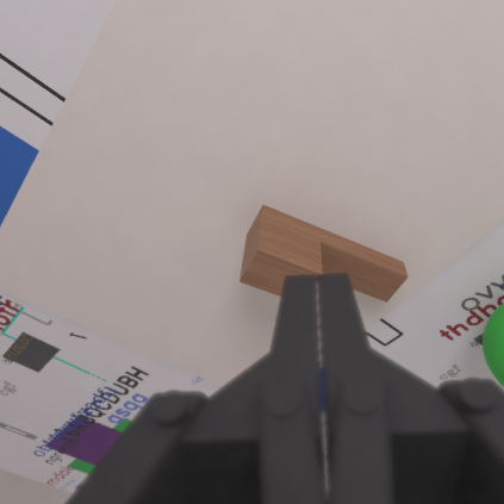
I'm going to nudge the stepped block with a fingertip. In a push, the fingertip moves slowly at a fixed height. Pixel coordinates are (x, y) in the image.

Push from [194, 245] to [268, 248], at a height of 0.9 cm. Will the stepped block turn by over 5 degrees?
Yes
